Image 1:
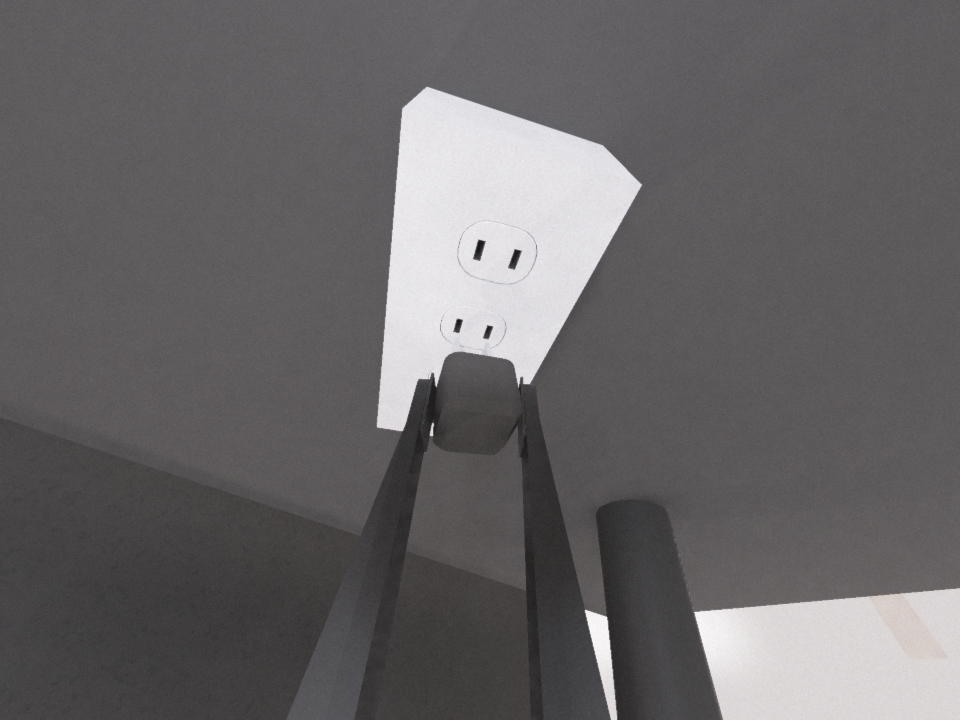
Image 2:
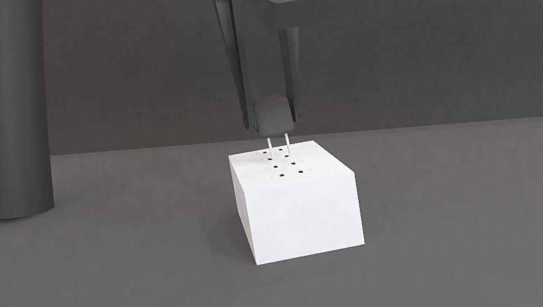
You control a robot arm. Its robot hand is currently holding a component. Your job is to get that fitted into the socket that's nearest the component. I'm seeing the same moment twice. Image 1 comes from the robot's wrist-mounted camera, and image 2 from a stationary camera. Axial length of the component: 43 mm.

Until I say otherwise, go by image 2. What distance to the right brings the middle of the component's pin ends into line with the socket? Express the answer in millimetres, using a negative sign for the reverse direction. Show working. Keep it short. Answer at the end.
Tip at (282,157), socket at (284,165)
Gap along the axis ≈ 5.0 mm
Pushed straight in, it lands at (283,164)
Its miss has a component of 0.9 px to the left
Scale that way ≈ 1.42 px/mm
Offset = 0.9 / 1.42 = 0.6 mm
Answer: 0.6

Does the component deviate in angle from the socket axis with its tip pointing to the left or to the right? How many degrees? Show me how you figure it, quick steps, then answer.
Tip at (282,157)
30 mm back along its center line: (272,116)
If it were straight, that would be at (275,115)
The difference has a component of 3.3 px to the left
At about 1.43 px/mm, that's 3.3 / 1.43 = 2.3 mm
Its tail end leans asin(2.3 / 30) = 4° that way, so its tip points to the right
Answer: Right, 4°

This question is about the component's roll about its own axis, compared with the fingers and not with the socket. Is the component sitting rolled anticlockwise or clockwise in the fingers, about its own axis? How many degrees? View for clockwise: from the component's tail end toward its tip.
Clockwise, 15°

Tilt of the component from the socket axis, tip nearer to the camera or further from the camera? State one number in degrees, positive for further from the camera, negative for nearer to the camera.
3

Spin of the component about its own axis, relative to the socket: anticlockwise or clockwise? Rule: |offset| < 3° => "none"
none

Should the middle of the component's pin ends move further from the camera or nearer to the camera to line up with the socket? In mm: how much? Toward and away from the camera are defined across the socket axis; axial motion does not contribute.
Nearer, 4.4 mm

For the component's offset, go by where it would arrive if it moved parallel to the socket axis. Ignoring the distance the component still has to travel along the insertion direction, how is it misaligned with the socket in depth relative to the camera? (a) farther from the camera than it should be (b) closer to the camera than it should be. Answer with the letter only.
a
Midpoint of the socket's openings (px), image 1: (473,329)
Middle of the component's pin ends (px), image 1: (470,345)
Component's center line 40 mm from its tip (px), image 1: (476,426)
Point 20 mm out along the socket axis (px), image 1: (471,363)
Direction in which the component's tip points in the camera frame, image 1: [-0.07, -0.69, 0.72]
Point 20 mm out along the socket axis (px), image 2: (279,137)
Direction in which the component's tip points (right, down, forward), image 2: [0.23, 0.95, 0.21]
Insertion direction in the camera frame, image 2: [0.16, 0.97, 0.16]
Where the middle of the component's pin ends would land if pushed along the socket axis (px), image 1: (471,337)
